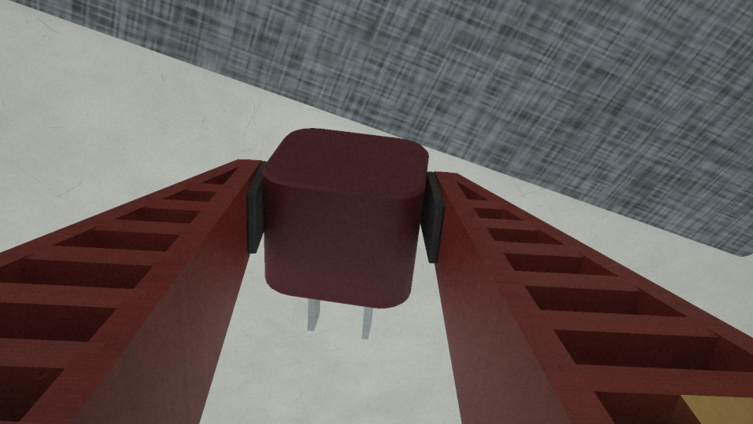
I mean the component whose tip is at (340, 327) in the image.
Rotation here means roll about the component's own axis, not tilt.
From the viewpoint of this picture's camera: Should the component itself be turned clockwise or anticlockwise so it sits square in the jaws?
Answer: anticlockwise
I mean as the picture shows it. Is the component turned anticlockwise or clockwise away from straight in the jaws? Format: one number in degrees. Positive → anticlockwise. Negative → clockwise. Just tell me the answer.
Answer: -8
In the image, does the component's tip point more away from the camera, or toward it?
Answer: away
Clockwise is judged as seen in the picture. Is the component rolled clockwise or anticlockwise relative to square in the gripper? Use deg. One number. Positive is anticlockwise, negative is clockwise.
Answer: -8
